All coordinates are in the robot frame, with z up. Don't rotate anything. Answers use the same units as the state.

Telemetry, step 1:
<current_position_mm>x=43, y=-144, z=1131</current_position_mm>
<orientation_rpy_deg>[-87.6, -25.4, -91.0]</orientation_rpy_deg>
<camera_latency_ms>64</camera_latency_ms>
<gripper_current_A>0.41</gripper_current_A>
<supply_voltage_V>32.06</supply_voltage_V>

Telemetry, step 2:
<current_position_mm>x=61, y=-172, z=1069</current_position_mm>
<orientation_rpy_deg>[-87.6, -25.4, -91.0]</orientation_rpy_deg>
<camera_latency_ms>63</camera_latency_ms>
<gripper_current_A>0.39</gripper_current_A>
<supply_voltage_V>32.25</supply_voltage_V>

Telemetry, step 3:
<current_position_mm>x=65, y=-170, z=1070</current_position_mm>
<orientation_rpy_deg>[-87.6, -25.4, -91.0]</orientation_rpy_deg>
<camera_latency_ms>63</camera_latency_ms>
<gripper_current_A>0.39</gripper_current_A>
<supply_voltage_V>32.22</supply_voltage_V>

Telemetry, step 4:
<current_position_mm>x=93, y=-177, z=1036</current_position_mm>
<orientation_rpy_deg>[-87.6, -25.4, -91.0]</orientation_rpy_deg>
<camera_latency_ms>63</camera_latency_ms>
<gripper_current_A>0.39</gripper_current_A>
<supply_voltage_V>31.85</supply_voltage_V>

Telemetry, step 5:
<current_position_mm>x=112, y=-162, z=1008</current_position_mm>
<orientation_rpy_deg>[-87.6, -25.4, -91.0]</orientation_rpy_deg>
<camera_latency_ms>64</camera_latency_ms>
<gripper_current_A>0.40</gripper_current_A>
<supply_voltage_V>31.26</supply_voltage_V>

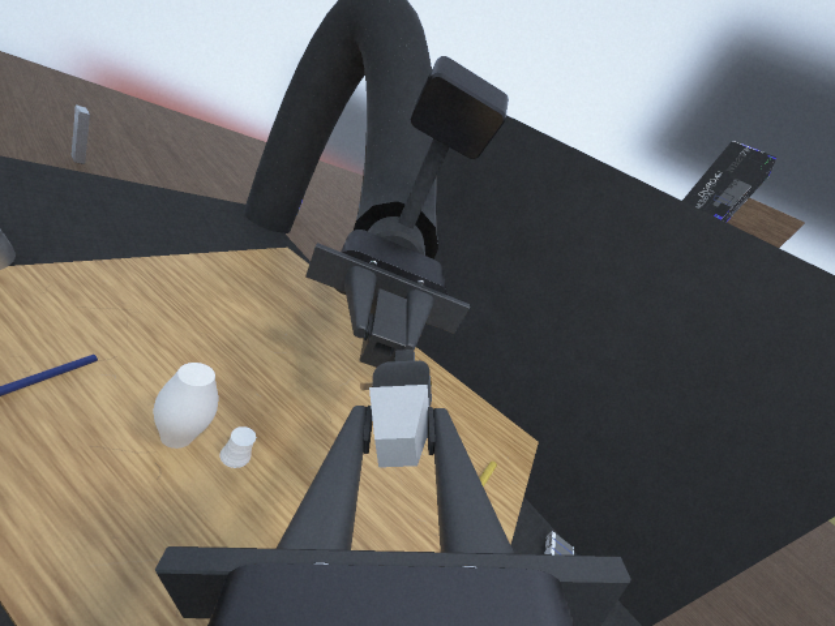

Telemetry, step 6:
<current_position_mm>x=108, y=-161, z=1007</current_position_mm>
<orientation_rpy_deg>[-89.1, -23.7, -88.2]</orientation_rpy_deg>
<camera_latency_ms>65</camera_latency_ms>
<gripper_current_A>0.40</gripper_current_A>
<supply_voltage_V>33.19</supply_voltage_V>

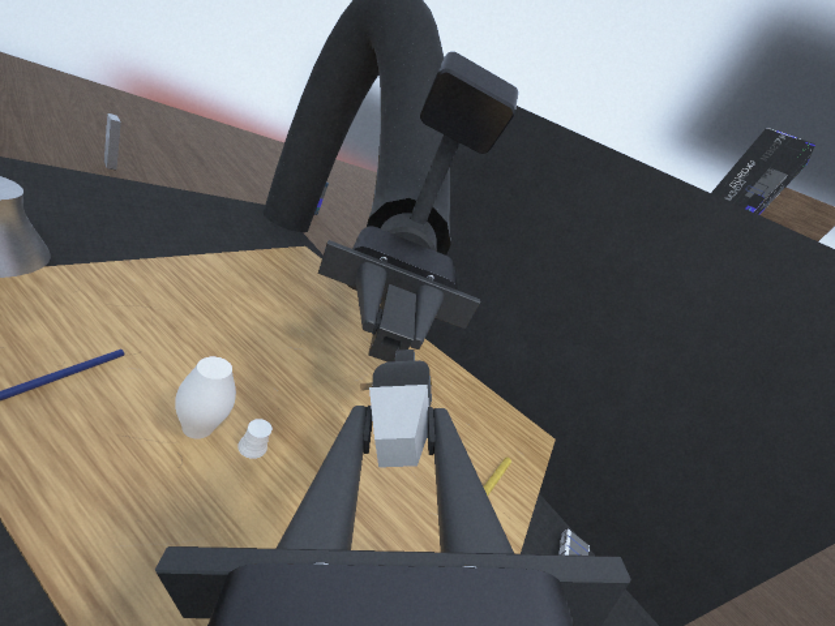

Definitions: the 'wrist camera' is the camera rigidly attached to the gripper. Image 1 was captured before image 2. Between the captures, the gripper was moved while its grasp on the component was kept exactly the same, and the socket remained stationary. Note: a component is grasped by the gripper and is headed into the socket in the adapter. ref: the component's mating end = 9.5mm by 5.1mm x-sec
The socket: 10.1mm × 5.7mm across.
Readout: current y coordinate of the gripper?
-161
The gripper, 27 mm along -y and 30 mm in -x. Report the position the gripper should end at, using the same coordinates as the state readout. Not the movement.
x=78, y=-188, z=1007
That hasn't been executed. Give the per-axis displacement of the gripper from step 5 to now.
x=-4, y=1, z=-1
